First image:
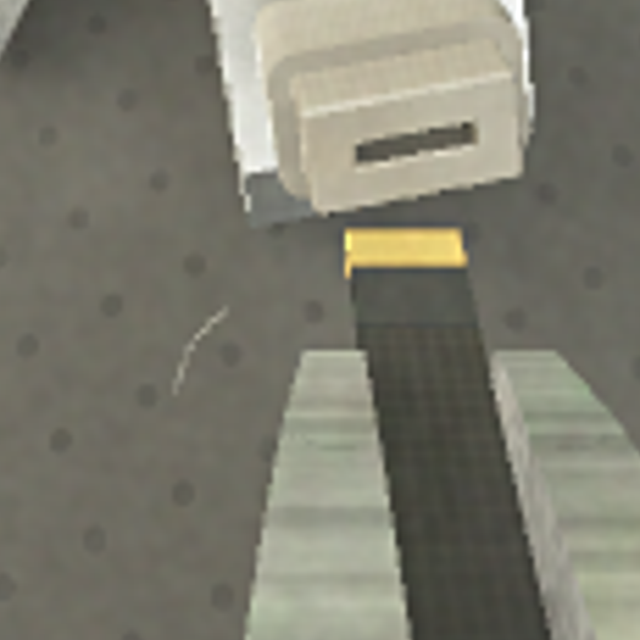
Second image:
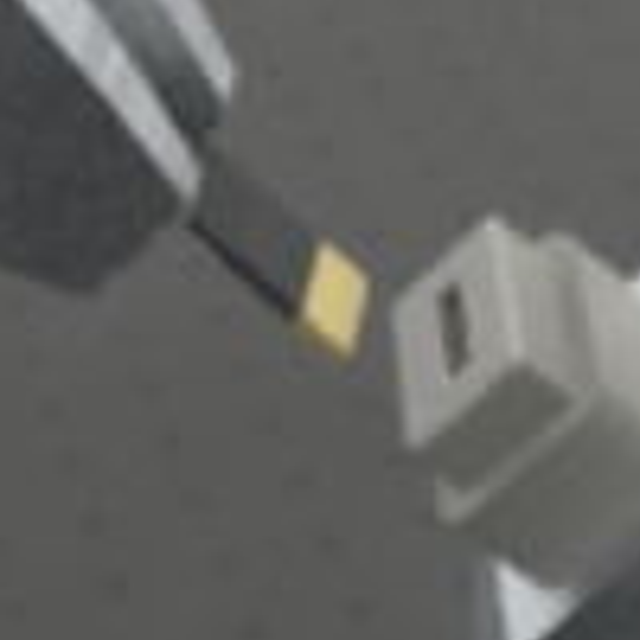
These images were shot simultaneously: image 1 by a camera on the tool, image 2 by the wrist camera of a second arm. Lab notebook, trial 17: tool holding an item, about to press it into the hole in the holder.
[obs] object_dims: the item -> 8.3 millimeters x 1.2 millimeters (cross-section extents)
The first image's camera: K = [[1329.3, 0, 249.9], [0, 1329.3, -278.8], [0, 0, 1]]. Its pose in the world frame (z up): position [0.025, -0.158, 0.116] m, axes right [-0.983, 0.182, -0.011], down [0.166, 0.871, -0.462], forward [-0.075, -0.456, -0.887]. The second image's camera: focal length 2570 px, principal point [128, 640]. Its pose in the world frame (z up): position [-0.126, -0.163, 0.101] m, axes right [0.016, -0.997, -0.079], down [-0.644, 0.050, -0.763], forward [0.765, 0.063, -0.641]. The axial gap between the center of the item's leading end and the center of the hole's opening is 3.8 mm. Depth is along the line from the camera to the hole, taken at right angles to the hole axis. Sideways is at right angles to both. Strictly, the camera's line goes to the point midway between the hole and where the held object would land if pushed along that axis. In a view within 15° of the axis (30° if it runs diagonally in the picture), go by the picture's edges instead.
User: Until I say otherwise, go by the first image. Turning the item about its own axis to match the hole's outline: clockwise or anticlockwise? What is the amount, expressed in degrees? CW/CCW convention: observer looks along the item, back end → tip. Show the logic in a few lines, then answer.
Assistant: Across its tip, its midline runs from [345, 236] to [457, 236]
Matched to the hole, that would run from [346, 242] to [457, 229]
So it's rolled about 8° clockwise
Answer: anticlockwise, 8°
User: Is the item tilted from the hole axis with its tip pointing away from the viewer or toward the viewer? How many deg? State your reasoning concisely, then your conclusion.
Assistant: If it were straight, the item would be seen about 40° from end-on
It's seen about 38° from end-on
Its back end leans 40 - 38 = 2° toward the viewer, so its tip points away from the viewer
Answer: away, 2°
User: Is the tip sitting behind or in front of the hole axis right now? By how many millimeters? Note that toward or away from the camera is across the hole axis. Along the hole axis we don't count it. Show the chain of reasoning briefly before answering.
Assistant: The first image: tip at [401, 236], hole at [416, 146]
The second image: tip at [351, 322], hole at [449, 329]
Let g be the gap along the axis, d the offset away from the first image's camera, and s the offset to the right in the first image
s ≈ -3.4 mm
In the first image it looks 5.5 mm out along the axis: 0.61 g + 0.8 d + 0.02 s = 5.5
In the second image it looks 5.2 mm out along the axis: 0.9 g + 0.08 d - 0.43 s = 5.2
Solving: g = 3.8 mm, d = 4.1 mm
Answer: behind, 4.1 mm
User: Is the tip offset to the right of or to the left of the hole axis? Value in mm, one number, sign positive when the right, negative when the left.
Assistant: -3.4
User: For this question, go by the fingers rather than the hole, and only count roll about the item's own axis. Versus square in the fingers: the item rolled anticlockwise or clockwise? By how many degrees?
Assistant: 0°
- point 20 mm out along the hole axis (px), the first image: [493, 338]
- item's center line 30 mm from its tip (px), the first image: [463, 605]
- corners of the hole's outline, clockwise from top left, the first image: [356, 146], [472, 124], [475, 145], [359, 168]
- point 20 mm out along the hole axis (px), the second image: [210, 143]
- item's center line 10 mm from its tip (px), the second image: [238, 220]
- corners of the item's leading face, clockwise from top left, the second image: [353, 291], [366, 281], [349, 354], [336, 364]
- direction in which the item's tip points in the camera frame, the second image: [0.73, 0.59, 0.33]
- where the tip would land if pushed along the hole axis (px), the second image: [394, 354]
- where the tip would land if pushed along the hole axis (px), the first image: [390, 204]
